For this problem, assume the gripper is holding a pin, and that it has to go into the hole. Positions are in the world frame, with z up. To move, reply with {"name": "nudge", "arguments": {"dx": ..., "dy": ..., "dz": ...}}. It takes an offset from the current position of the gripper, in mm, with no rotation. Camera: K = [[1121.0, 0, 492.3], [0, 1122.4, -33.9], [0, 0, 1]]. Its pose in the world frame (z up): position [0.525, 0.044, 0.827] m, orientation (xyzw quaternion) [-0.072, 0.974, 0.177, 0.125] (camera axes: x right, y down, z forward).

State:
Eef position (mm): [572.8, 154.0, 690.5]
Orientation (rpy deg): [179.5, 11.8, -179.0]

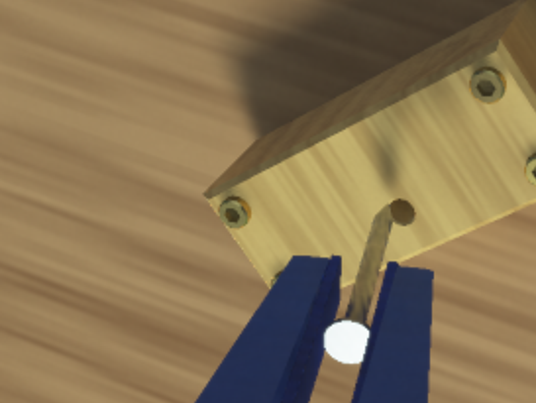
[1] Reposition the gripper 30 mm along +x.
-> {"name": "nudge", "arguments": {"dx": 30.0, "dy": 0.0, "dz": 0.0}}

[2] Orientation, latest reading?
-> [179.5, 11.8, -179.0]

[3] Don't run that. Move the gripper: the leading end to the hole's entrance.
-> {"name": "nudge", "arguments": {"dx": -2.0, "dy": 2.0, "dz": -1.6}}
